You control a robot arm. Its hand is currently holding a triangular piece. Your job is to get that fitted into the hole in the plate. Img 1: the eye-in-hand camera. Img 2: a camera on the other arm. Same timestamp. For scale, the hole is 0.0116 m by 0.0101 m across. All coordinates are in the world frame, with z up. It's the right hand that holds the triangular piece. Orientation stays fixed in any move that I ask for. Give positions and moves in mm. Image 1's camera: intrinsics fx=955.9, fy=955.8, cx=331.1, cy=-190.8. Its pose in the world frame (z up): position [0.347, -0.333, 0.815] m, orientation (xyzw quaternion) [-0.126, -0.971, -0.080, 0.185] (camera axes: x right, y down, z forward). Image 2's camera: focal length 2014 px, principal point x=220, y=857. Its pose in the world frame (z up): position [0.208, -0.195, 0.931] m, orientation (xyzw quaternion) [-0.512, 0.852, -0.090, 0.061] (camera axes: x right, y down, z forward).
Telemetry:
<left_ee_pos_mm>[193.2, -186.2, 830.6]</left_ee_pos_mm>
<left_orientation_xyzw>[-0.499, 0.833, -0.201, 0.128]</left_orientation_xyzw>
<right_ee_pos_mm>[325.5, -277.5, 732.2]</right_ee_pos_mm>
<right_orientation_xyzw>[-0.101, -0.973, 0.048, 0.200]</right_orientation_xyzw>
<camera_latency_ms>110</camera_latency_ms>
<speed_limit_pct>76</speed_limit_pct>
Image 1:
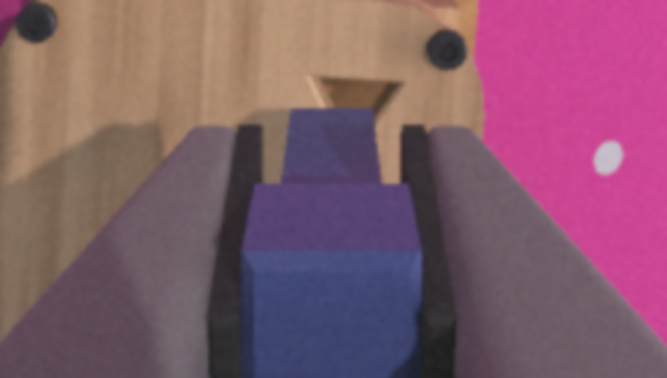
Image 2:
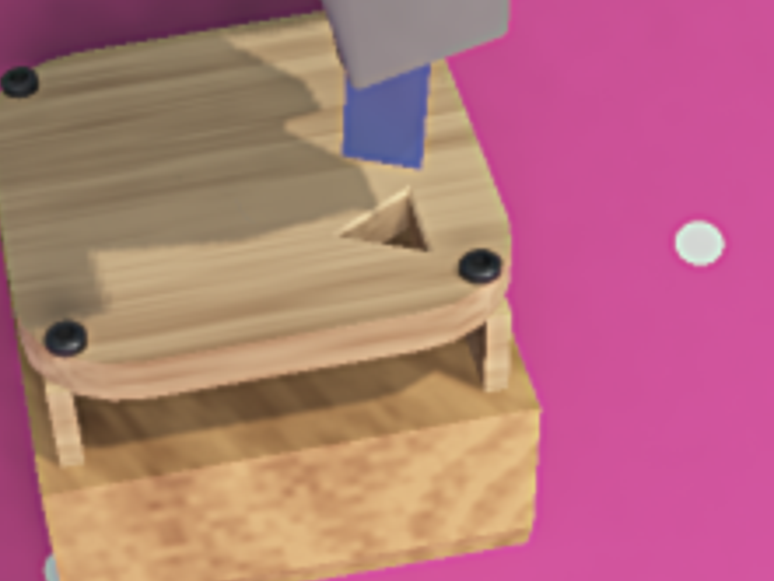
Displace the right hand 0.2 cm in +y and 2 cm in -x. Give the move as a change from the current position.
[-20.0, 2.0, 0.0]

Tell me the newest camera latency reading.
110 ms

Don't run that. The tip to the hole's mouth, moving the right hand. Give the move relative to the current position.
[-5.5, 2.0, -6.7]
